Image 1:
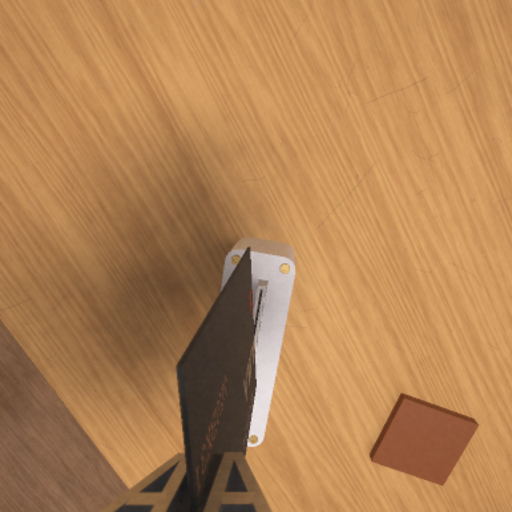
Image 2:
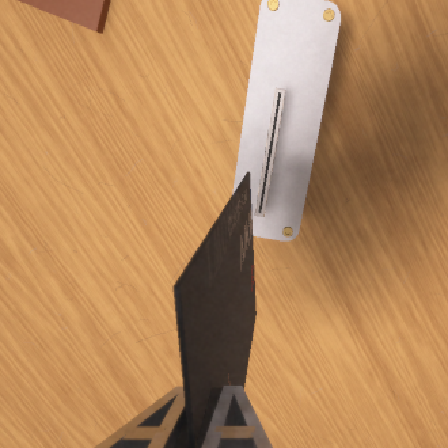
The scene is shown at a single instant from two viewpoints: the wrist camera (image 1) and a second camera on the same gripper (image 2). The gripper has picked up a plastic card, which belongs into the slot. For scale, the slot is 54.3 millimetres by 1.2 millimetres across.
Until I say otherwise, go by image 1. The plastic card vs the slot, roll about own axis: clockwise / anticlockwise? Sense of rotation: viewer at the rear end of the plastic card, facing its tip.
Anticlockwise
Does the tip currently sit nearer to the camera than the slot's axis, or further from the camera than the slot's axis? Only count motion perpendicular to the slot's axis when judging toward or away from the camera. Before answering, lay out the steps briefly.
Tip at (252, 319), slot at (252, 341)
Gap along the axis ≈ 41.0 mm
Pushed straight in, it lands at (260, 287)
Its miss has a component of 54.0 px nearer to the camera
Scale that way ≈ 1.96 px/mm
Offset = 54.0 / 1.96 = 27.6 mm
Final answer: Nearer
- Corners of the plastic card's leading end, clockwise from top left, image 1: (248, 250), (250, 250), (256, 382), (254, 382)
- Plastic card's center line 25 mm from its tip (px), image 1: (244, 349)
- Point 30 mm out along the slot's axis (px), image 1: (245, 372)
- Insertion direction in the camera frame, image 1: [0.01, -0.25, 0.97]
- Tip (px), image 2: (252, 246)
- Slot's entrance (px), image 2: (269, 155)
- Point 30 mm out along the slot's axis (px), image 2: (265, 165)
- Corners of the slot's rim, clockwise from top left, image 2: (278, 94), (281, 95), (261, 211), (258, 210)
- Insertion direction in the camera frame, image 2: [0.01, -0.25, 0.97]
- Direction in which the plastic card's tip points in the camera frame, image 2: [0.01, -0.25, 0.97]
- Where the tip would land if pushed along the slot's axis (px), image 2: (260, 214)
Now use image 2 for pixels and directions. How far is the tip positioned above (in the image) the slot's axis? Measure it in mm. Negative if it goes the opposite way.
-27.4
